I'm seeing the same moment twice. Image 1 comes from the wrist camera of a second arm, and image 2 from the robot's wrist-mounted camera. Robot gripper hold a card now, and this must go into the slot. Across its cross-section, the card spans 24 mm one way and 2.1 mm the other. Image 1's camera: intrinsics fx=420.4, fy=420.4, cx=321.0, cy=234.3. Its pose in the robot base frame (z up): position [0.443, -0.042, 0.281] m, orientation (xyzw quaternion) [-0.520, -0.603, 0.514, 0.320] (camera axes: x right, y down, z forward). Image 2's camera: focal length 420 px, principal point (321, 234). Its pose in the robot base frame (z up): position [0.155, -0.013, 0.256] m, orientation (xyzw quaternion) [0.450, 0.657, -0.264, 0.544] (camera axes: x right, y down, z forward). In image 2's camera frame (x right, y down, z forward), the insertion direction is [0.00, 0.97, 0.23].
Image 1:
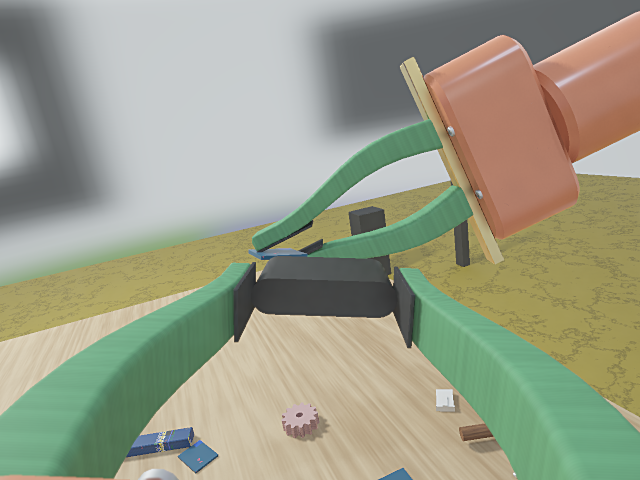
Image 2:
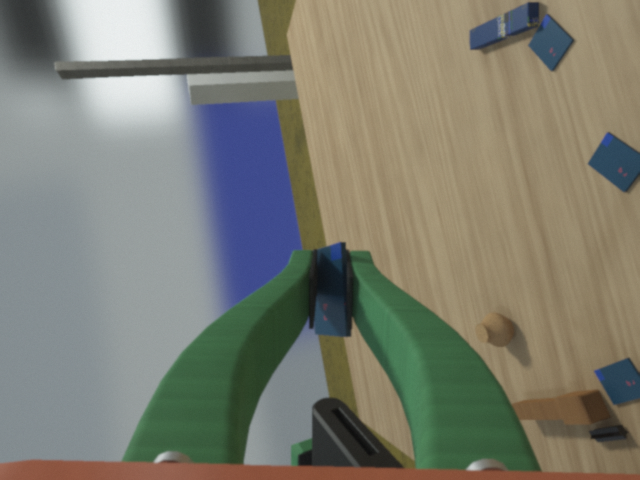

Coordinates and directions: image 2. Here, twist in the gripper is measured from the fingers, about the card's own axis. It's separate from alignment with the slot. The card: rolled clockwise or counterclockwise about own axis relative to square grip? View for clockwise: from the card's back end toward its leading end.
counterclockwise
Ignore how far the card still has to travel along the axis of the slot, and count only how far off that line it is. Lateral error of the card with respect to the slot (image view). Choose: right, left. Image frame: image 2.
Left
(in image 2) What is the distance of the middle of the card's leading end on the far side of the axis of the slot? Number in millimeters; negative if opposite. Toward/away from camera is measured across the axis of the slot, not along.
13.3
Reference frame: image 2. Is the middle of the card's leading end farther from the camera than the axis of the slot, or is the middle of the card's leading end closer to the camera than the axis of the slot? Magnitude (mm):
13.3 mm farther
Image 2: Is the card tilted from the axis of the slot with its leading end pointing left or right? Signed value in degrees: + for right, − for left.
4
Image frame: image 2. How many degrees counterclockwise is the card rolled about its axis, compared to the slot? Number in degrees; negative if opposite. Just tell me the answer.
0
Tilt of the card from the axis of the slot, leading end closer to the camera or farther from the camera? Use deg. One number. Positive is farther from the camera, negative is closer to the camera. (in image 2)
-22
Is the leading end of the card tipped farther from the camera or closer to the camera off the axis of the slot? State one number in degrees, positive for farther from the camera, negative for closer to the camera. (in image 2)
-22
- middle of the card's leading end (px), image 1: (284, 257)
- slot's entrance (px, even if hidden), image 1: (313, 273)
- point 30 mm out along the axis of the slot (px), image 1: (315, 256)
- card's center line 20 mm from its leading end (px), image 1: (274, 252)
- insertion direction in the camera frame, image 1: [-0.02, 0.19, -0.98]
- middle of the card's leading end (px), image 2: (332, 335)
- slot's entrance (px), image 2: (352, 429)
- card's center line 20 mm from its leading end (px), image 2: (329, 279)
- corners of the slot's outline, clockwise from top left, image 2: (331, 410), (338, 407), (377, 452), (369, 455)
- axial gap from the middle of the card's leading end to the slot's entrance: 27.7 mm
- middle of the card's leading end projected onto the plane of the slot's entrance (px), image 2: (331, 404)
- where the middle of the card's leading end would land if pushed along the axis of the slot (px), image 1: (278, 272)
